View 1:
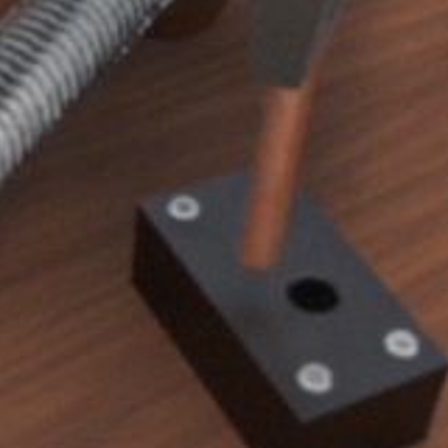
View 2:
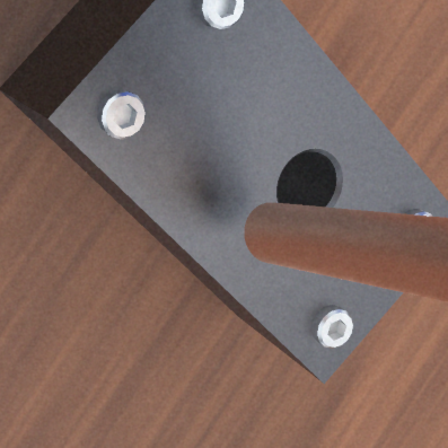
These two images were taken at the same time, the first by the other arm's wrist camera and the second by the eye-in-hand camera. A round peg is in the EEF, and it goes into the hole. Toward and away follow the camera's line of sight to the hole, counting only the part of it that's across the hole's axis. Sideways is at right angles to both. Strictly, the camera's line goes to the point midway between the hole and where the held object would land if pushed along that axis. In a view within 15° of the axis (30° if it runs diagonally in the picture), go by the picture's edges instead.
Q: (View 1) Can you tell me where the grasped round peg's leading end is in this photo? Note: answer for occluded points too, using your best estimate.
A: (255, 259)

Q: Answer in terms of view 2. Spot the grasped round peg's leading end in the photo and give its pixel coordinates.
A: (268, 232)

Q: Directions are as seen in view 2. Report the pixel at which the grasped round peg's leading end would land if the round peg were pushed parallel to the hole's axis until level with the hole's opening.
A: (235, 213)

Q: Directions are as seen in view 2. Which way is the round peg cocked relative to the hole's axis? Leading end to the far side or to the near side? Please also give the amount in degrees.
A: 7 degrees to the far side

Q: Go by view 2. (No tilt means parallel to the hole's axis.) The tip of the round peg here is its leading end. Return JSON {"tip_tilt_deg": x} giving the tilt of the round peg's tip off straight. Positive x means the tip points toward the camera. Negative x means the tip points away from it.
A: {"tip_tilt_deg": -7}

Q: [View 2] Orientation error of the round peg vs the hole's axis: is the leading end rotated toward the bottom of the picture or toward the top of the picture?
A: down

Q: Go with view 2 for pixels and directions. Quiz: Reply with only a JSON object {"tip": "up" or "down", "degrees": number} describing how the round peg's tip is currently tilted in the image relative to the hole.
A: {"tip": "down", "degrees": 13}

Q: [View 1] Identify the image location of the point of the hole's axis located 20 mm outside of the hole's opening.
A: (334, 195)

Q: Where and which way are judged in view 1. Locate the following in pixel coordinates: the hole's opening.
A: (313, 293)

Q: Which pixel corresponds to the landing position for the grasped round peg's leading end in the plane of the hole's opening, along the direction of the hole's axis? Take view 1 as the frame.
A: (250, 287)

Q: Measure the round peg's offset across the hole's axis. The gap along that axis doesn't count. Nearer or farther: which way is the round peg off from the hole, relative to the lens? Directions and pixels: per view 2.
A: Nearer

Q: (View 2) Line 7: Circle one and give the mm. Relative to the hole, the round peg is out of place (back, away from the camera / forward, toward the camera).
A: Forward, toward the camera, 7.2 mm

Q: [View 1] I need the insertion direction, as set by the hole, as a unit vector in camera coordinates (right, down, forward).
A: [-0.11, 0.70, 0.71]

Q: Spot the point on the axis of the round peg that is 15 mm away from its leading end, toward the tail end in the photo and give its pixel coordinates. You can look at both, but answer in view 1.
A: (273, 170)

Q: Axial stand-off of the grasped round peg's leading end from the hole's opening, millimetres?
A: 6.1 mm

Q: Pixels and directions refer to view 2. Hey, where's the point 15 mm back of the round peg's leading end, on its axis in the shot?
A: (373, 248)

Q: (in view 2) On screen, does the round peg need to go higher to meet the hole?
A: Yes

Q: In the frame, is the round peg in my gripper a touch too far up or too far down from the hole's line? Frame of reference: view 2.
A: down

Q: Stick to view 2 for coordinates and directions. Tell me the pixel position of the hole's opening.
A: (310, 186)

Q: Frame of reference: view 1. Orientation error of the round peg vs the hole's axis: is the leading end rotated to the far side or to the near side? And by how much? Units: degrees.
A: 14 degrees to the near side

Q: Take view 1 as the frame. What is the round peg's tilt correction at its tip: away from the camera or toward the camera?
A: The tip needs 14° away from the camera.
